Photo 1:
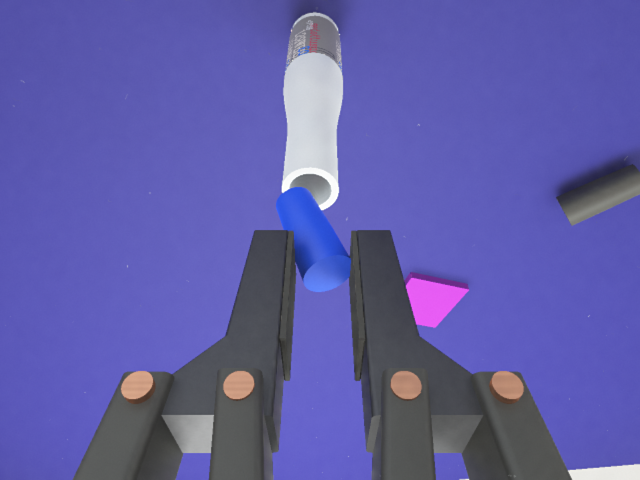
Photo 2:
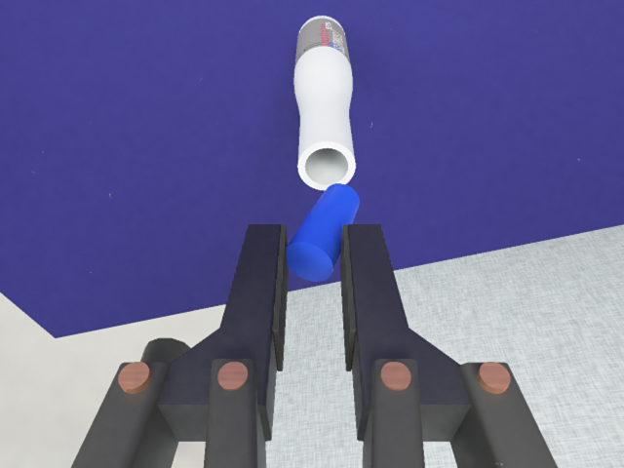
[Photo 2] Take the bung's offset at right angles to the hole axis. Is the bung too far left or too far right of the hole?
right
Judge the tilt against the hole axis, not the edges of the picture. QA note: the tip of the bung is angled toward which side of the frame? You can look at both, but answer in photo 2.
Right
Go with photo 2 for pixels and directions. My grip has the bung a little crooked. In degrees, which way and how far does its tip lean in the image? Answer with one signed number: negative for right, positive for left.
-20°
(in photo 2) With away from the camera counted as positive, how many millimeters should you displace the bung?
-4.2 mm
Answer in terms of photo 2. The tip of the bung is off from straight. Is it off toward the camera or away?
away
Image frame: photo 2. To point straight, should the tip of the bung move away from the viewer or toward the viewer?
toward
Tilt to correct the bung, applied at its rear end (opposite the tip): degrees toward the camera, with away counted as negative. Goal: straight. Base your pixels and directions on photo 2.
-2°
